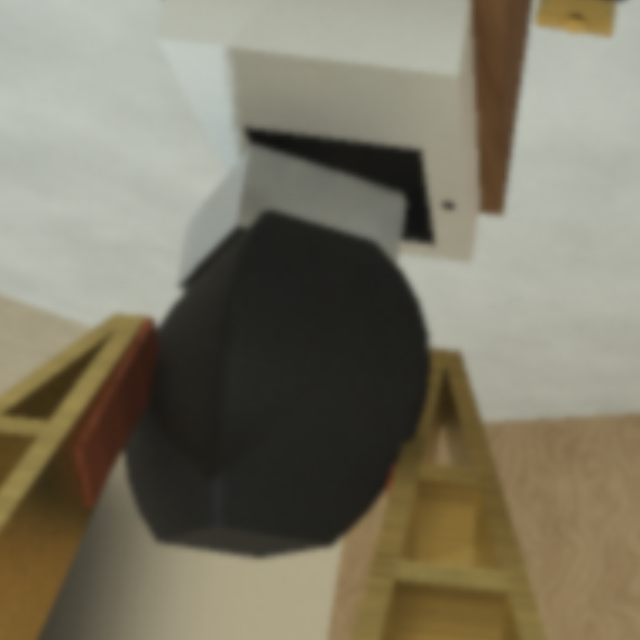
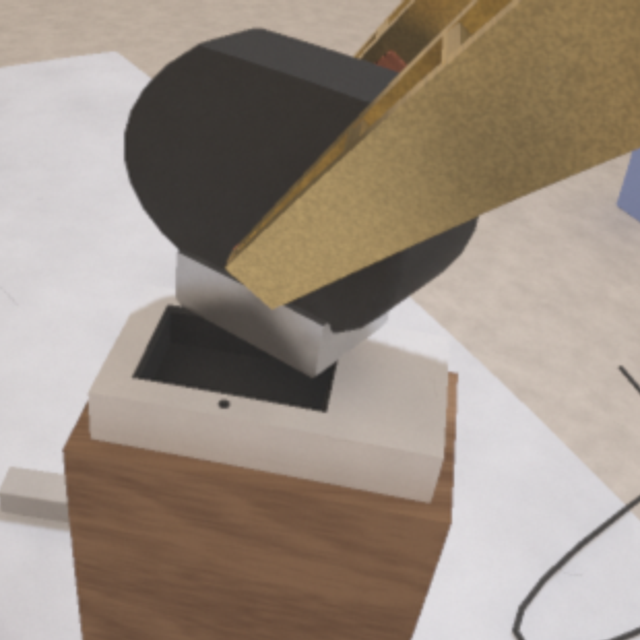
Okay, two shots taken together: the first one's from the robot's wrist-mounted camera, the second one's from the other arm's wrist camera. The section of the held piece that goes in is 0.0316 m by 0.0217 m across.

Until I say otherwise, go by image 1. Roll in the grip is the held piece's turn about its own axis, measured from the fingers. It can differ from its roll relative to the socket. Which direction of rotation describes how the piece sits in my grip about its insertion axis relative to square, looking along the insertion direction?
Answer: Clockwise
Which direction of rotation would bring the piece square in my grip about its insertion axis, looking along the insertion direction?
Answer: Counterclockwise
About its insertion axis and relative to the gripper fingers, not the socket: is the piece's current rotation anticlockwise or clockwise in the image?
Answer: clockwise
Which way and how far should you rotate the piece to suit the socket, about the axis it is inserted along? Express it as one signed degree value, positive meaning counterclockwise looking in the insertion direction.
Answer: +29°
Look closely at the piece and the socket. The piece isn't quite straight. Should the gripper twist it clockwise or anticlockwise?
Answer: anticlockwise
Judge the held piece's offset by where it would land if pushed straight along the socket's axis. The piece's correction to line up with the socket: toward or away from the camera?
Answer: Away
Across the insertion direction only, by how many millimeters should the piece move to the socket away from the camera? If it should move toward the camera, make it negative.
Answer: +3.9 mm
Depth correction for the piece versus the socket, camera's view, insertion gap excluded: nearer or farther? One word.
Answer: farther
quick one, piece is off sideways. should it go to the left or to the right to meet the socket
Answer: to the right
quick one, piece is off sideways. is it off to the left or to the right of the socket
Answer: to the left
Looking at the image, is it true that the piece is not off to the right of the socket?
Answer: Yes
